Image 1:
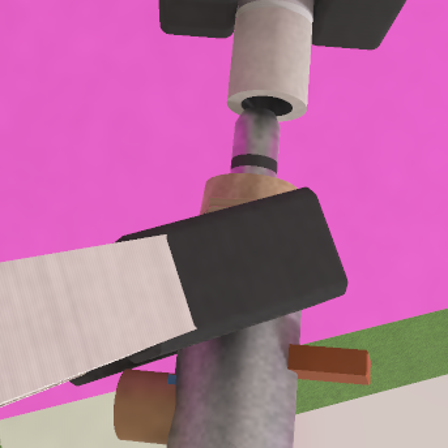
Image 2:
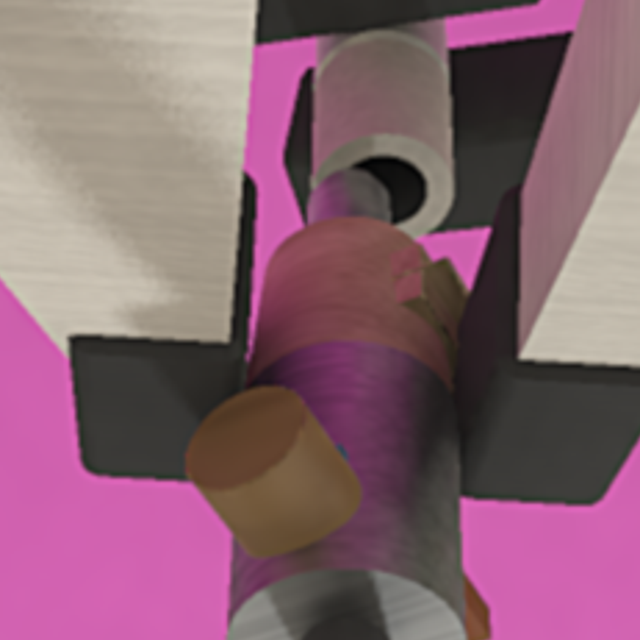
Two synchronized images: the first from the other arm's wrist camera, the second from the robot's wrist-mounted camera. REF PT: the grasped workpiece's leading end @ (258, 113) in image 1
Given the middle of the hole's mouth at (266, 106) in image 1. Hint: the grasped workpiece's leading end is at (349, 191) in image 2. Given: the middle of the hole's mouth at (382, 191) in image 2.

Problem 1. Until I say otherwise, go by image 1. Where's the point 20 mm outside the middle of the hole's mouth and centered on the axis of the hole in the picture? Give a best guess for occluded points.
(248, 323)

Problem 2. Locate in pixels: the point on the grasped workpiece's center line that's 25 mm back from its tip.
(234, 388)

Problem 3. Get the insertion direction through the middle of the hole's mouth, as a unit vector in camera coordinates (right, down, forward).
[0.12, -0.90, 0.43]

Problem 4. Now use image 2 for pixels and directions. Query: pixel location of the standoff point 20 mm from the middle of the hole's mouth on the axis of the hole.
(384, 461)

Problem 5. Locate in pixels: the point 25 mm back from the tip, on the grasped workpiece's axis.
(346, 539)

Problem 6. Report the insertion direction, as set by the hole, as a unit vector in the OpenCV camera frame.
[0.08, -0.73, 0.68]

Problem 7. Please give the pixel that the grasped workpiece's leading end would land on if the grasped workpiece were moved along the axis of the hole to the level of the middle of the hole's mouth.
(349, 189)

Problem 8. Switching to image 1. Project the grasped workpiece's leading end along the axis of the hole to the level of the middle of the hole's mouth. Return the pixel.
(258, 112)

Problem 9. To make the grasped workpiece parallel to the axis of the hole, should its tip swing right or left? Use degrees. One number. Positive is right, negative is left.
0

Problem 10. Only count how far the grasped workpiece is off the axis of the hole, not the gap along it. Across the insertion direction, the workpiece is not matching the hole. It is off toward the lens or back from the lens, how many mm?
Back from the lens, 1.6 mm.

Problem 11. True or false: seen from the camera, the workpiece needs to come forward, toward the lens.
True
